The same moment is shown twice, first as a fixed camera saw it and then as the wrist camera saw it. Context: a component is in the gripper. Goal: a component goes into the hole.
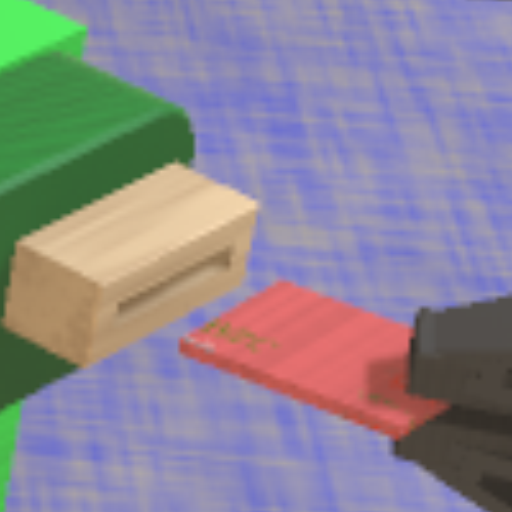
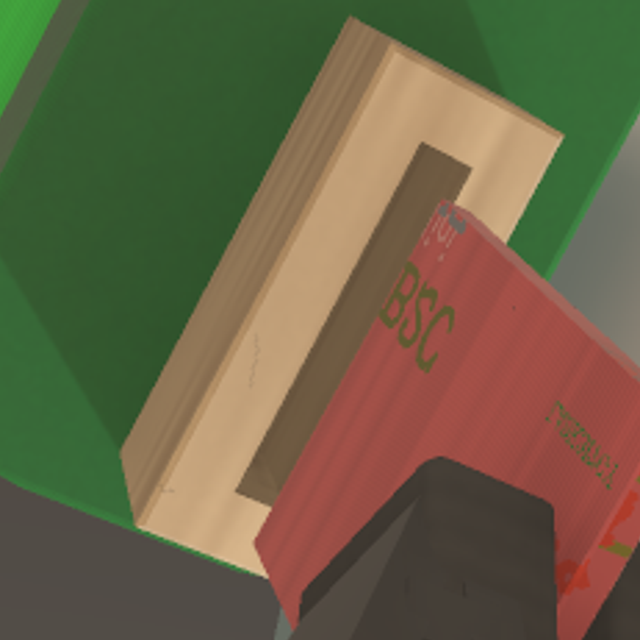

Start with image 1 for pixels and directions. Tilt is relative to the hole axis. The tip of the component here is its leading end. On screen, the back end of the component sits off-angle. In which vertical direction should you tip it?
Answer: Down
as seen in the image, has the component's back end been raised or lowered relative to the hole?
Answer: it's been raised.
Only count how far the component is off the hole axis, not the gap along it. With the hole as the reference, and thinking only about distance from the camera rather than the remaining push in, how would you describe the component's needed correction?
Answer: Closer to the camera
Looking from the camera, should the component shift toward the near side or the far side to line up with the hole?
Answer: Near side
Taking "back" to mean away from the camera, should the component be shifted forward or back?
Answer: forward
